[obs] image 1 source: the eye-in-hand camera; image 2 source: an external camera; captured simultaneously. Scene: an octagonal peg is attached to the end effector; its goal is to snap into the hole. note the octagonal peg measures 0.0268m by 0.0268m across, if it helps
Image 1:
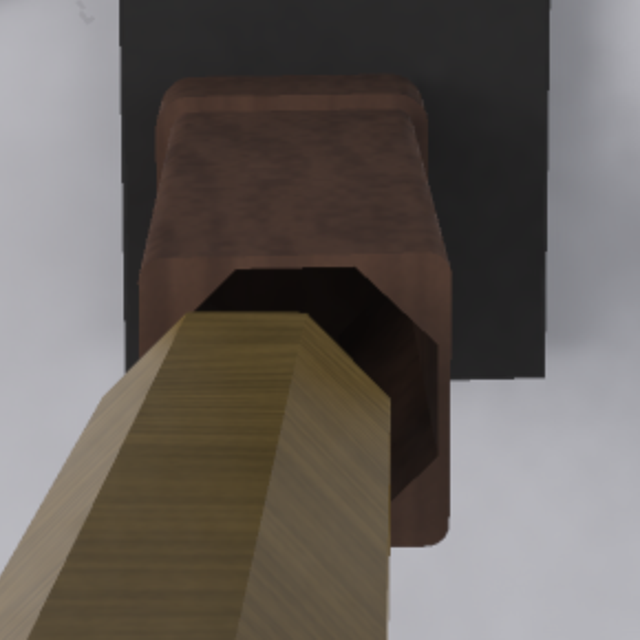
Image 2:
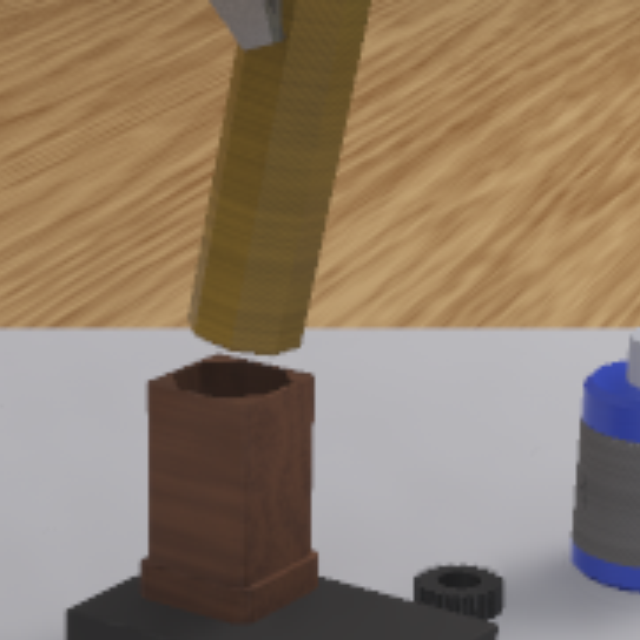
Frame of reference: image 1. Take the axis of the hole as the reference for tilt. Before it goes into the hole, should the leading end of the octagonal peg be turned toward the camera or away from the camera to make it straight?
toward
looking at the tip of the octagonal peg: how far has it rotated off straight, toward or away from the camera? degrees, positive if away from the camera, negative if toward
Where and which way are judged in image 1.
+9°
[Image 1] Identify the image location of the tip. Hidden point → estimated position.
(246, 456)
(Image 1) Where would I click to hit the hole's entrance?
(296, 404)
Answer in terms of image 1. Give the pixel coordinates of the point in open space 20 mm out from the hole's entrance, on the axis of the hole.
(298, 516)
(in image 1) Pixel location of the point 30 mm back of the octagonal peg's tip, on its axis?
(207, 603)
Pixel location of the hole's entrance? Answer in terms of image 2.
(231, 378)
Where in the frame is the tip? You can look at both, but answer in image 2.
(243, 335)
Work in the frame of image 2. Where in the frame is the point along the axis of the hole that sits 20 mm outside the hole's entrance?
(232, 299)
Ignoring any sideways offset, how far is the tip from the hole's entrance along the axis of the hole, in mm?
10 mm
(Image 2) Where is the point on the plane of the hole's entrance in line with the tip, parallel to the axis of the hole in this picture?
(242, 374)
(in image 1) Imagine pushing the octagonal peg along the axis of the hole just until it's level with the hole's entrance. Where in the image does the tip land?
(248, 405)
